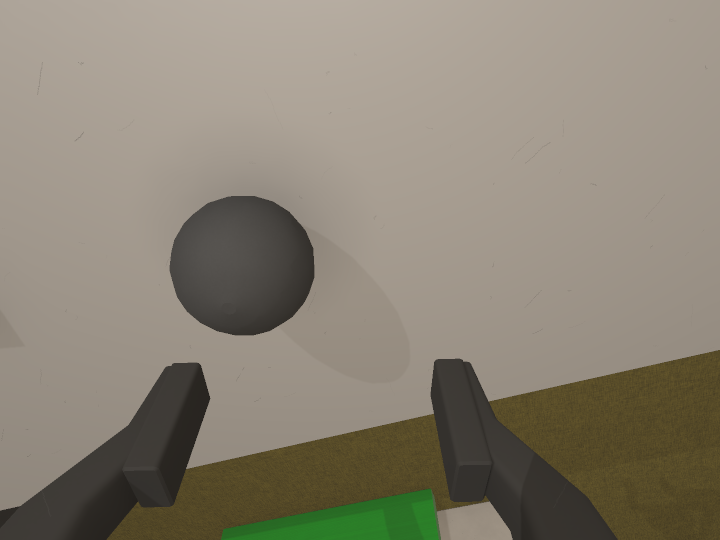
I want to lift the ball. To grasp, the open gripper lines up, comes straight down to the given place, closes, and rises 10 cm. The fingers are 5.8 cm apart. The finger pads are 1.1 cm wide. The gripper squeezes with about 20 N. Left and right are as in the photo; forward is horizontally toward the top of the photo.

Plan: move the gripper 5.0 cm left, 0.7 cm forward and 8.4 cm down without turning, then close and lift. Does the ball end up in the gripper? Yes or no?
No
